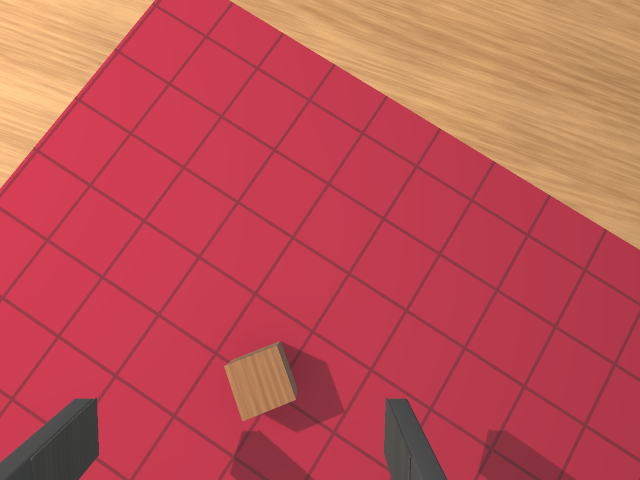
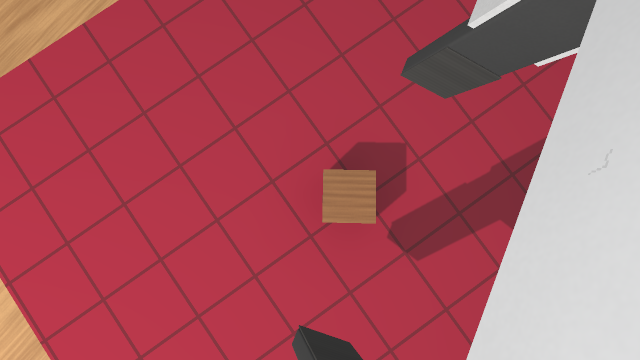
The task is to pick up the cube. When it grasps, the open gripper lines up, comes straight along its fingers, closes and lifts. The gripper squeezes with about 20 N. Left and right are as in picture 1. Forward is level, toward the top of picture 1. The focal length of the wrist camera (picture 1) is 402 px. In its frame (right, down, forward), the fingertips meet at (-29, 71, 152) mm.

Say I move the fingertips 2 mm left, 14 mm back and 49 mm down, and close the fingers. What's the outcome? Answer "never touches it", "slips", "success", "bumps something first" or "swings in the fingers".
slips
